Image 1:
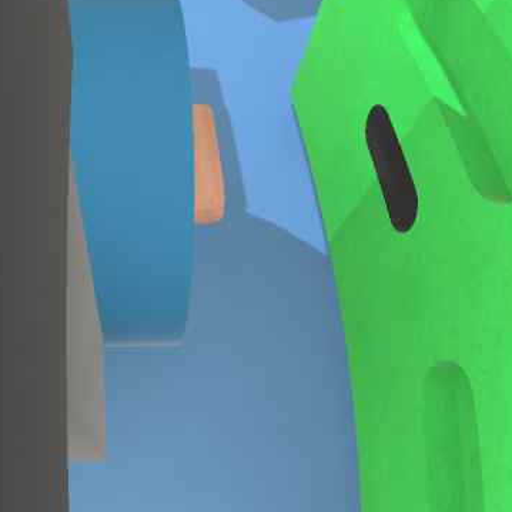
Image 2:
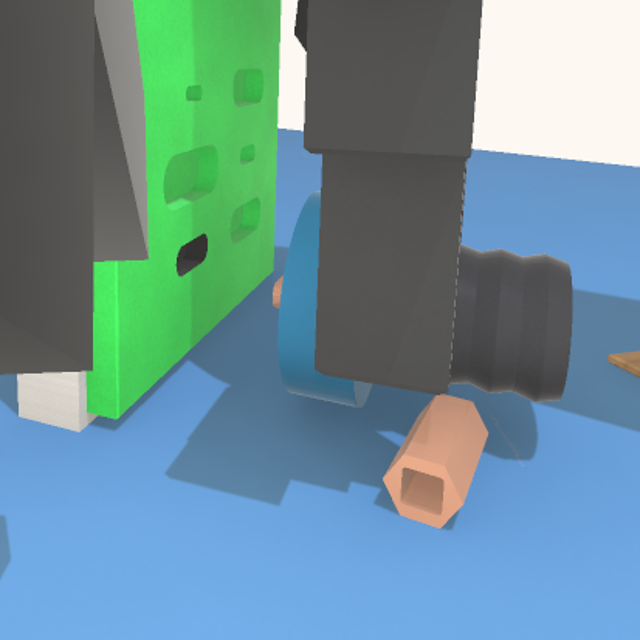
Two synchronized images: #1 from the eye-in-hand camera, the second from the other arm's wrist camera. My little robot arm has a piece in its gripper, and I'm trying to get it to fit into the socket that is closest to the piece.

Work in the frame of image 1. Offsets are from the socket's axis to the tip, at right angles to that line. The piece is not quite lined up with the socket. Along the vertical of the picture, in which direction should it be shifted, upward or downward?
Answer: Upward
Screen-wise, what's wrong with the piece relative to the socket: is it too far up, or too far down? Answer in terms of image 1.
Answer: It's too far down on the screen.
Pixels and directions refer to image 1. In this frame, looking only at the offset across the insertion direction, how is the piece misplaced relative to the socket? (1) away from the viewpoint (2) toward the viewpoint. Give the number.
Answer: 1
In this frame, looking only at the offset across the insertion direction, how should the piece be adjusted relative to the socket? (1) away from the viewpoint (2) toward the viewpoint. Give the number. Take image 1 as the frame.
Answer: 2
